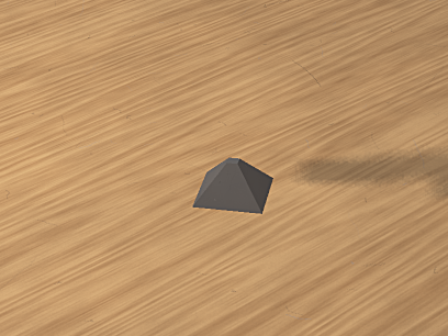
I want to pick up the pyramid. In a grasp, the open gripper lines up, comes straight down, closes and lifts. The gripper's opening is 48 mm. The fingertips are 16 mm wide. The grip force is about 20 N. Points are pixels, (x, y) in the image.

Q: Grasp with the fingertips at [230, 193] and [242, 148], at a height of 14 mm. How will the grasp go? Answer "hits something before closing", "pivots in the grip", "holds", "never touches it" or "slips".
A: slips
